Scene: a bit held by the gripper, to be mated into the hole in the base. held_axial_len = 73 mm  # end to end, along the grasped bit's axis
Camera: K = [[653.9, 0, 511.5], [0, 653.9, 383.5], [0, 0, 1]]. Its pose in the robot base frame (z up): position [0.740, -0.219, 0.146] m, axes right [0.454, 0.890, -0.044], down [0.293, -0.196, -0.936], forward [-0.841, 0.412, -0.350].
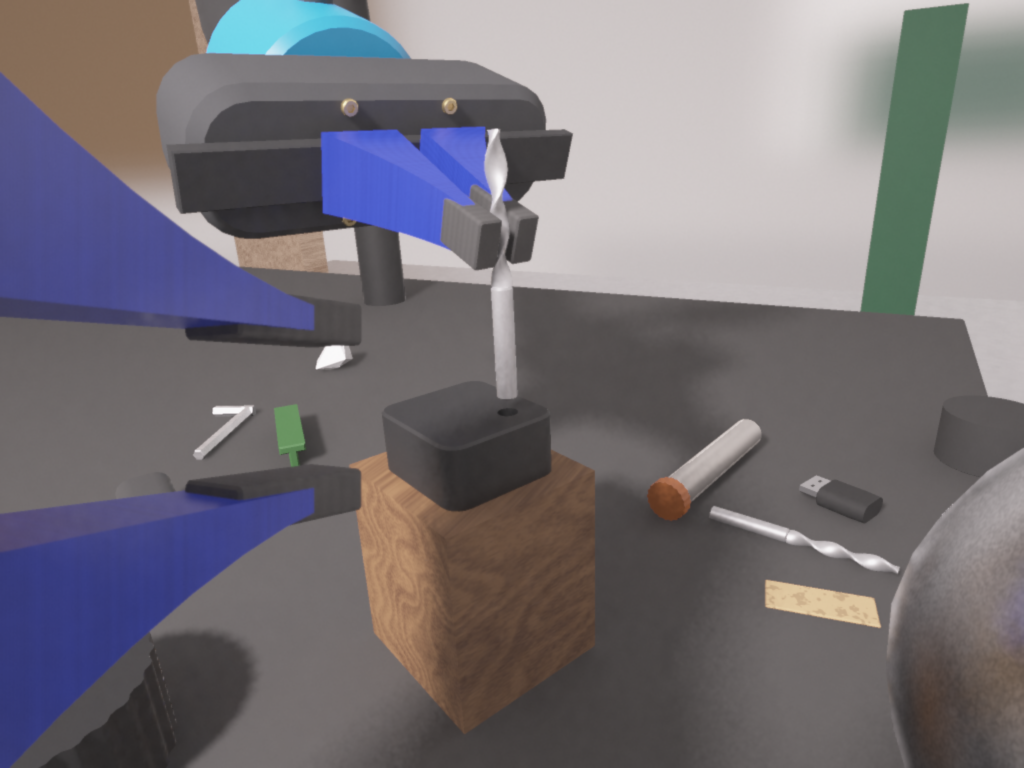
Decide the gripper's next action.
It's lined up and straight, so slide it straight in.
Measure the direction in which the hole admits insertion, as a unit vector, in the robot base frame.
[0.00, 0.00, -1.00]
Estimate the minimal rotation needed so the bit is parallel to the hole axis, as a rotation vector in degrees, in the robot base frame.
[0, 0, 0]
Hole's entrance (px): (507, 412)
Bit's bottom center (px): (507, 397)
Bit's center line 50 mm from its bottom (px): (498, 222)
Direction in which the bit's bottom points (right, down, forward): [0.04, 0.94, 0.35]
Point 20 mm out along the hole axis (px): (504, 347)
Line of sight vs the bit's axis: 68°
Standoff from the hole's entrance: 4.7 mm
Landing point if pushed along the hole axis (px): (508, 412)
